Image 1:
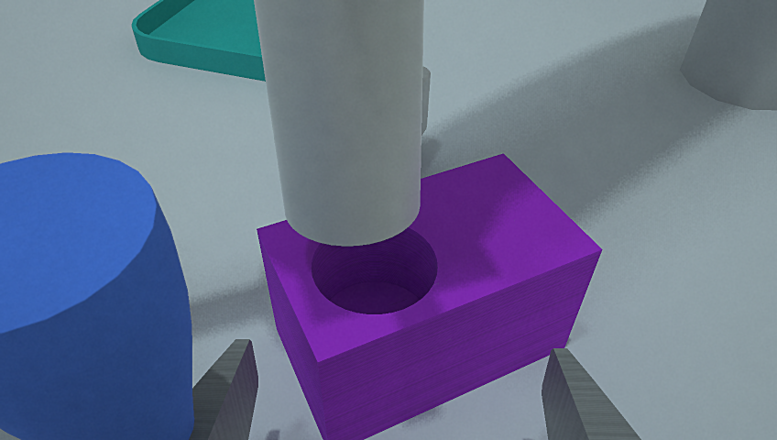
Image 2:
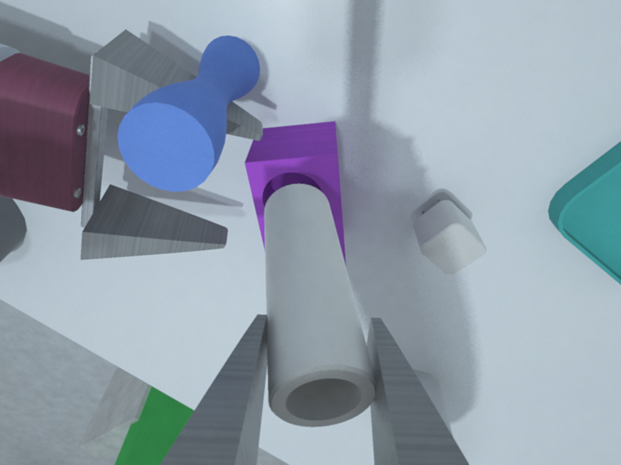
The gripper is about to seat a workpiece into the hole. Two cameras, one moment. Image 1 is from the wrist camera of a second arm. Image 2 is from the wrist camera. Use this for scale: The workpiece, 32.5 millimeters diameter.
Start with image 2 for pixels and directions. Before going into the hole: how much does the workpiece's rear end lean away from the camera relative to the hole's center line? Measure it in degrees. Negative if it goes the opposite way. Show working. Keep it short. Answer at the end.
If it were straight, the workpiece would be seen about 33° from end-on
It's seen about 34° from end-on
Its rear end leans 34 - 33 = 1° away from the camera, so its tip points towards the camera
Answer: 1

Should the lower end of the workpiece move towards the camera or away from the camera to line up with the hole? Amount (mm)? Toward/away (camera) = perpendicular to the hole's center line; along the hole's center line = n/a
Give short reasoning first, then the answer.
Image 2: tip at (297, 212), hole at (292, 199)
Image 1: tip at (352, 204), hole at (374, 263)
Let g be the gap along the axis, d the offset away from image 2's camera, and s the offset to the right in image 2
s ≈ 3.1 mm
In image 2 it looks 5.9 mm out along the axis: 0.52 g + 0.85 d - 0.01 s = 5.9
In image 1 it looks -5.2 mm across the axis (right is positive): 0.98 d - 0.2 s = -5.2
Solving: g = 19.0 mm, d = -4.7 mm
Answer: 4.7 mm away

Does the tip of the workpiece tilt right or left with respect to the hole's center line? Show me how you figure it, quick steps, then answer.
Tip at (297, 212)
50 mm back along its center line: (307, 283)
If it were straight, that would be at (290, 282)
The difference has a component of 17.3 px right
At about 2.56 px/mm, that's 17.3 / 2.56 = 6.8 mm
Its rear end leans asin(6.8 / 50) = 8° that way, so its tip points left
Answer: left

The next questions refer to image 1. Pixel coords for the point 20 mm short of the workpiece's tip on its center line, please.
(347, 129)

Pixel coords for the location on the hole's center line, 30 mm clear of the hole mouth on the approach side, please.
(374, 174)

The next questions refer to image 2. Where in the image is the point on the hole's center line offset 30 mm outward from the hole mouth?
(288, 232)

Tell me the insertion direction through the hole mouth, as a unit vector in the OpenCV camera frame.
[0.03, -0.59, 0.81]

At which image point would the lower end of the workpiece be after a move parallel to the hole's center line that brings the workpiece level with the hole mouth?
(299, 192)

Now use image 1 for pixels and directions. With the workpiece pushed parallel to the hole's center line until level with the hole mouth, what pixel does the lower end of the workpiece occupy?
(354, 258)

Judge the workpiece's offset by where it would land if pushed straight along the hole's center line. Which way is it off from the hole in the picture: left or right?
Left

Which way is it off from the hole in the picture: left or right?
Left
